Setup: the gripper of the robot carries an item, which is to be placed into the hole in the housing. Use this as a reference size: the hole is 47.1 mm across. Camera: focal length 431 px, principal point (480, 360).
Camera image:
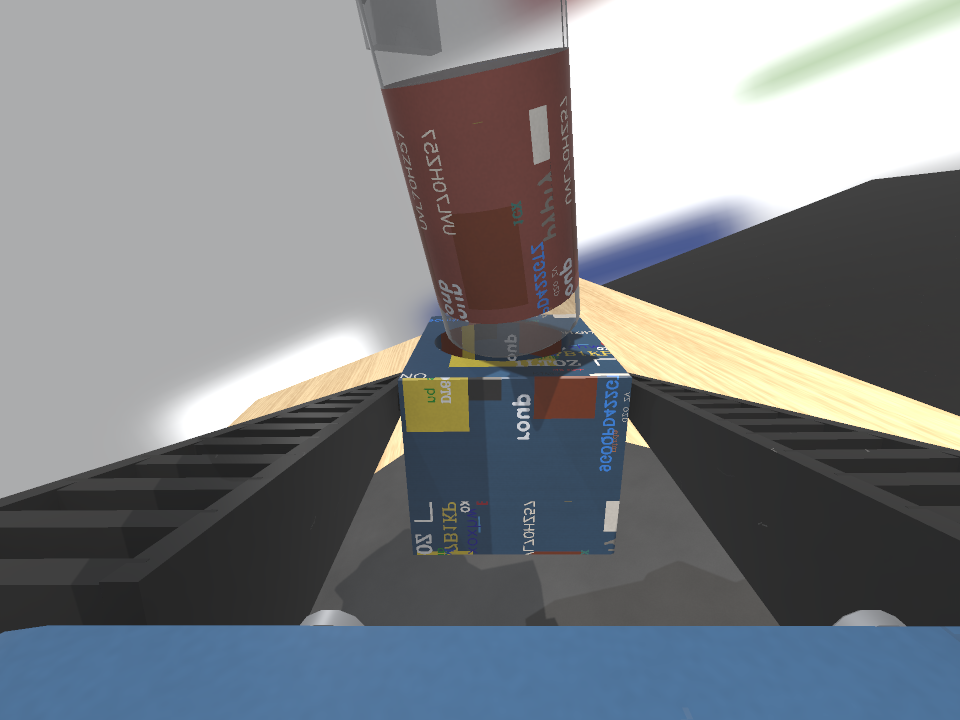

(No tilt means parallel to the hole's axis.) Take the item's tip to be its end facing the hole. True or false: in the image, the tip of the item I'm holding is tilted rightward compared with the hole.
True

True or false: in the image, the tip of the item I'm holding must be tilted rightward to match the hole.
False

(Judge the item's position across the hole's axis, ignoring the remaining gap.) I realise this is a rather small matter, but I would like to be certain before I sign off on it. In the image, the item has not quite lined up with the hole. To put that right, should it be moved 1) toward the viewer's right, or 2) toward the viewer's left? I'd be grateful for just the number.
2

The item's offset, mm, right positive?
3.5 mm

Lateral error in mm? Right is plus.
3.5 mm

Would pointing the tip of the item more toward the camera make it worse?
No
